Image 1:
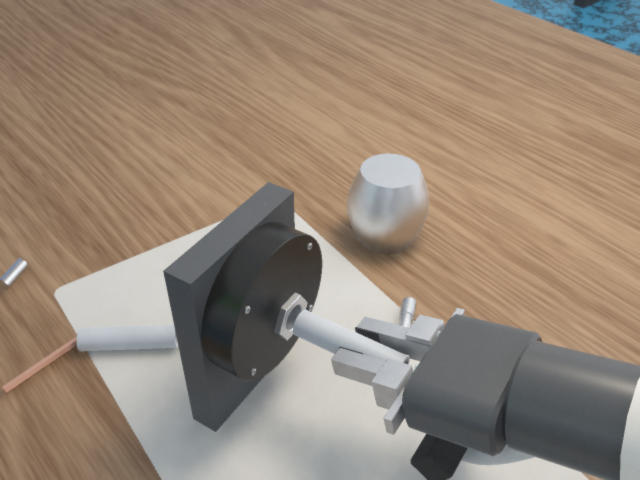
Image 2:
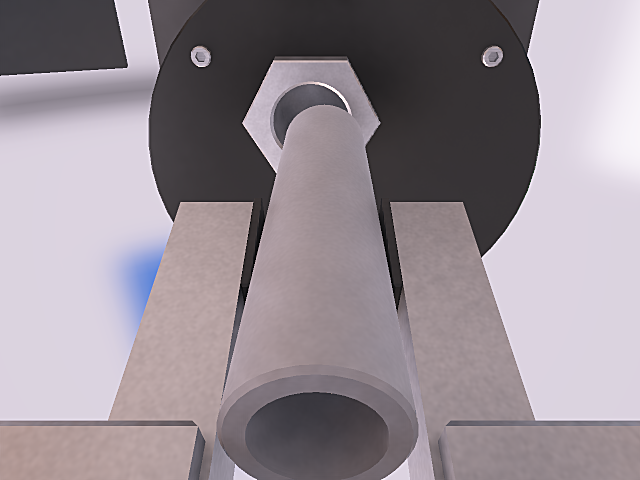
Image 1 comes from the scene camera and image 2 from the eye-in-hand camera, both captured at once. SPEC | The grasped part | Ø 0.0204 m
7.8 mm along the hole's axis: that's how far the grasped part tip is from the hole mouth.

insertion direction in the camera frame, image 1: [-0.84, -0.35, 0.41]

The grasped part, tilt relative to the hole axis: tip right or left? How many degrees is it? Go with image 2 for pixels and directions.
right, 1°

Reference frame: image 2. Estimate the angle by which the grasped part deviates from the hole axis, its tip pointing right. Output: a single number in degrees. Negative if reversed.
1
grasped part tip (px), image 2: (324, 143)
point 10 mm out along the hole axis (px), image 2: (310, 136)

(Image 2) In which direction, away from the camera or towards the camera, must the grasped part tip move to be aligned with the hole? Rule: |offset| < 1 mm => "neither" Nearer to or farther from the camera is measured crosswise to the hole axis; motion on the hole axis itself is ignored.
towards
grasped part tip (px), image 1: (300, 322)
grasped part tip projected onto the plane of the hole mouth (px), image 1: (291, 318)
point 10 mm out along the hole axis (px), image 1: (305, 323)
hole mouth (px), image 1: (294, 318)

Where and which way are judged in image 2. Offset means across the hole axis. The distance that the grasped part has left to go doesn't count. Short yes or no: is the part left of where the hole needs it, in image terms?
No

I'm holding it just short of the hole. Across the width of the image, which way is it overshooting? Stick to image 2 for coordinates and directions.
To the right.
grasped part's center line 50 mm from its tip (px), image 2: (321, 250)
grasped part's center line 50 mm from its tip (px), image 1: (359, 350)
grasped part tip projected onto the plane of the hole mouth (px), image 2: (324, 133)
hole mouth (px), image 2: (311, 123)
